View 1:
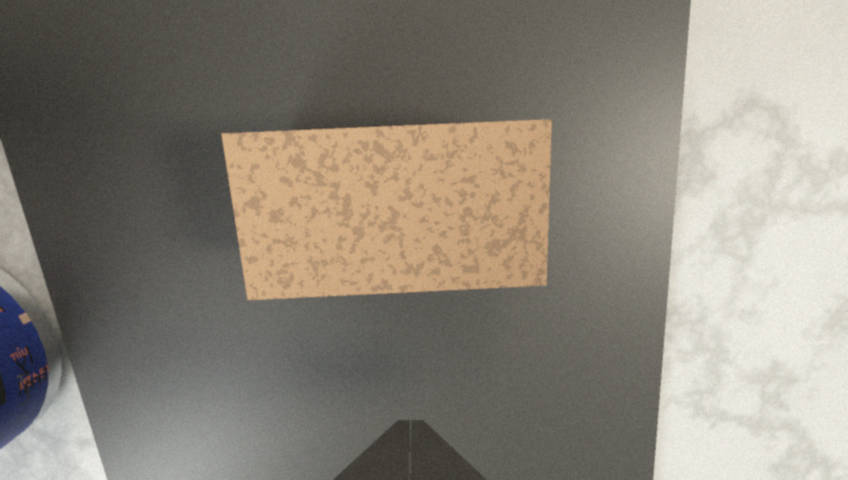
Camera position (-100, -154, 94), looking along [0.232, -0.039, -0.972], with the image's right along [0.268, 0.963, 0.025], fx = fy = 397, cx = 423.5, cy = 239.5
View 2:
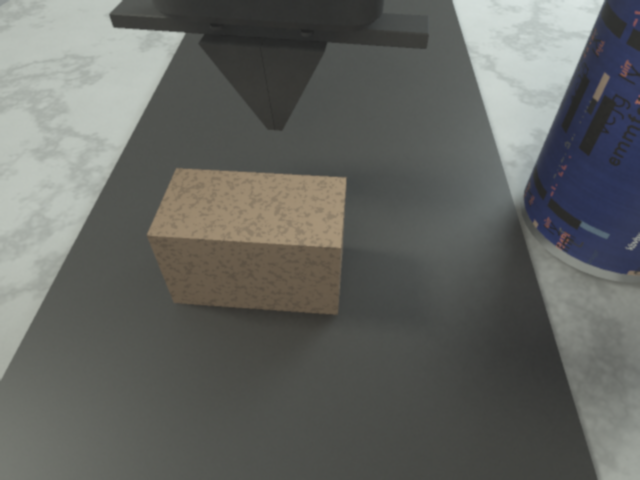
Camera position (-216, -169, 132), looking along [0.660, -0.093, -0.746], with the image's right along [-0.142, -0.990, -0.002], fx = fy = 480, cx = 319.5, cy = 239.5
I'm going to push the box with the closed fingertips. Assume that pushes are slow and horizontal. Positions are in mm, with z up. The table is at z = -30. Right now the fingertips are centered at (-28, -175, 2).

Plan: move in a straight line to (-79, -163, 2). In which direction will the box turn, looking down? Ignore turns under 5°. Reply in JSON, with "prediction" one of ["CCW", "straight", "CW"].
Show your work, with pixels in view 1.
The push goes from (410, 432) to (399, 244).
In view 1, it goes mostly up.
The center of mass is at (396, 200). Projected to the push's height, it's at (394, 207).
The push's line passes through the center of mass.
Pushing up, through the center of mass, slides it with almost no turn.
Answer: {"prediction": "straight"}

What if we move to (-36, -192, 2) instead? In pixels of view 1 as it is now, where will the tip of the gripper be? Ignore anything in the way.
(341, 423)
